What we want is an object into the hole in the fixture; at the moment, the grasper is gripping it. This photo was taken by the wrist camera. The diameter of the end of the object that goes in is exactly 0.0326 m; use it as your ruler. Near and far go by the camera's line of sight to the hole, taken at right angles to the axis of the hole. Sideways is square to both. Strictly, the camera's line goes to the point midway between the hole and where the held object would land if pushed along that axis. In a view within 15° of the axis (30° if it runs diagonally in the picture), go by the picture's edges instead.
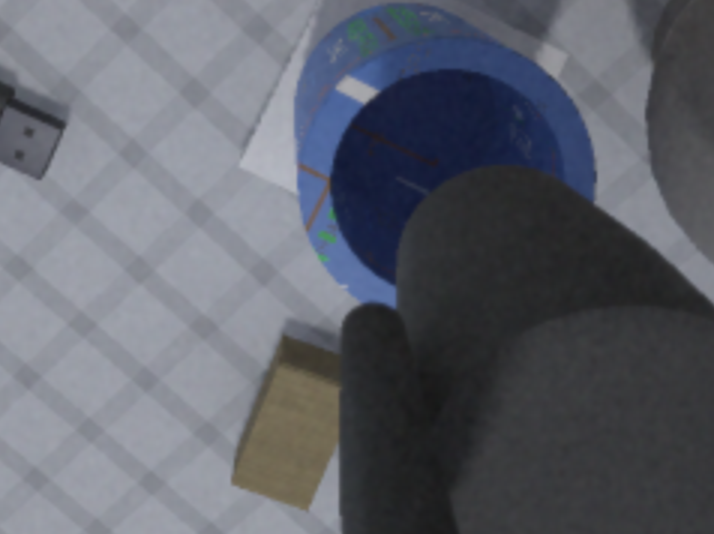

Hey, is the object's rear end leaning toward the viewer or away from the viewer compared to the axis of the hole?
away
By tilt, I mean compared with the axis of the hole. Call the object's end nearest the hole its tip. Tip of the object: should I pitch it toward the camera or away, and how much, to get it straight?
Away, 4°
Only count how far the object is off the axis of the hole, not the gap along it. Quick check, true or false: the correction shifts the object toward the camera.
True
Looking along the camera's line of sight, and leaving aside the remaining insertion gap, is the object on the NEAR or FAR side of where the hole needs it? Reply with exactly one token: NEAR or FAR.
FAR
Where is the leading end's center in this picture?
(500,263)
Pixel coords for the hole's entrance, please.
(447,185)
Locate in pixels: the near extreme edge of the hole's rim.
(387,86)
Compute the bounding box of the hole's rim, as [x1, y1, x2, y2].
[330, 69, 564, 297]
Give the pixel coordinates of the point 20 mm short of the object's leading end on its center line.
(540,341)
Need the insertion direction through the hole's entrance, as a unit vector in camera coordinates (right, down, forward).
[0.00, -0.12, 0.99]
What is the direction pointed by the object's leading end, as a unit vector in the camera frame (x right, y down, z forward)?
[0.00, -0.20, 0.98]
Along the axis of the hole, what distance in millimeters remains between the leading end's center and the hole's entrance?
10.5 mm
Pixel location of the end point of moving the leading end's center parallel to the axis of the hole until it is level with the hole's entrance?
(483,236)
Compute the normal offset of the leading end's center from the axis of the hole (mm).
9.2
